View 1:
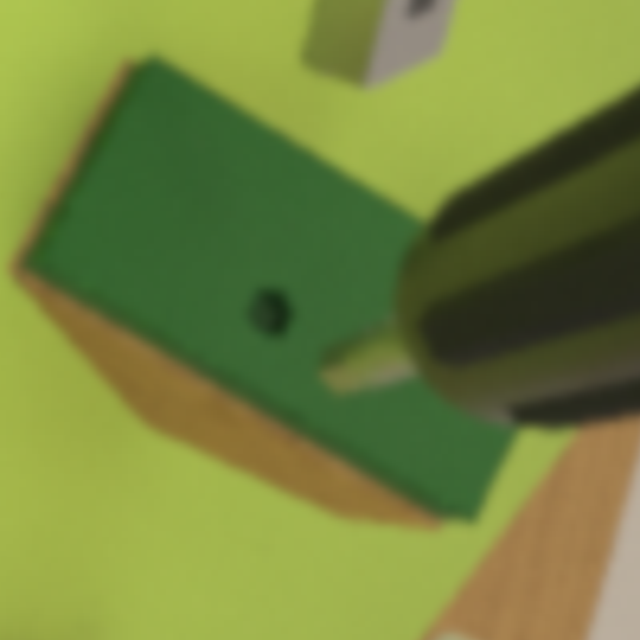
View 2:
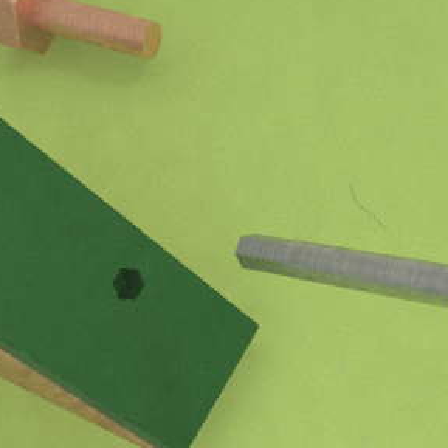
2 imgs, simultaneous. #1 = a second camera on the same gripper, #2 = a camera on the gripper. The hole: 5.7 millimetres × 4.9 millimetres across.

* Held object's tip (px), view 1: (342, 367)
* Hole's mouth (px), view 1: (271, 313)
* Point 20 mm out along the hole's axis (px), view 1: (343, 301)
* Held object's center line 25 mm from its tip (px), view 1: (424, 337)
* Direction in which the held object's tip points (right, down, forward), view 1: [-0.06, 0.19, 0.98]
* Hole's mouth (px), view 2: (129, 284)
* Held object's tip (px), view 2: (247, 250)
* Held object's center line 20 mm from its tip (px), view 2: (348, 268)
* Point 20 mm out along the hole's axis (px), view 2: (195, 292)
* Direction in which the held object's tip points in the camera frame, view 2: [-0.74, -0.19, 0.64]
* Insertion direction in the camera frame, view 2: [-0.66, -0.12, 0.74]
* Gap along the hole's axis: 27.3 mm
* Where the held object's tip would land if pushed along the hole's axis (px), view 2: (151, 244)
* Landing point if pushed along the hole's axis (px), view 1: (243, 374)
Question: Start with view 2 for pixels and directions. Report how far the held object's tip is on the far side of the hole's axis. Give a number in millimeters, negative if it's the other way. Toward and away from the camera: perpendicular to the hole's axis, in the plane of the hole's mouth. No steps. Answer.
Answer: 3.4
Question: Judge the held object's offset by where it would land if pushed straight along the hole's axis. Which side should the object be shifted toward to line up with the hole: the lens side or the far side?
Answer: the lens side
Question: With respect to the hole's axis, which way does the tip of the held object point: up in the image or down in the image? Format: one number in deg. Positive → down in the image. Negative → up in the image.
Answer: -4
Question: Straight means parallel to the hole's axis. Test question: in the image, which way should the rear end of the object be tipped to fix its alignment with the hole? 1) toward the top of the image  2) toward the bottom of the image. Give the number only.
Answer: 1
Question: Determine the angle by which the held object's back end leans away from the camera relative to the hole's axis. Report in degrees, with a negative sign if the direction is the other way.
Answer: 7
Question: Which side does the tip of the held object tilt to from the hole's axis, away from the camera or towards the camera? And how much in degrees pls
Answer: 7° towards
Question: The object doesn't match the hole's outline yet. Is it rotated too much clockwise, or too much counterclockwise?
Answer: It's rotated too much counterclockwise.
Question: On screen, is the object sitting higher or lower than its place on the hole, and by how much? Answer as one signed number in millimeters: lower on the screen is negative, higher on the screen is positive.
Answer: +6.7 mm
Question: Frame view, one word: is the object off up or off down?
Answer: up
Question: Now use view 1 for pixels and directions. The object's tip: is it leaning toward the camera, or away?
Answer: away
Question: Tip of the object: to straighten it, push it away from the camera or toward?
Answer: Toward
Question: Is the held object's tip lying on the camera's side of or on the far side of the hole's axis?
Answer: Camera's side
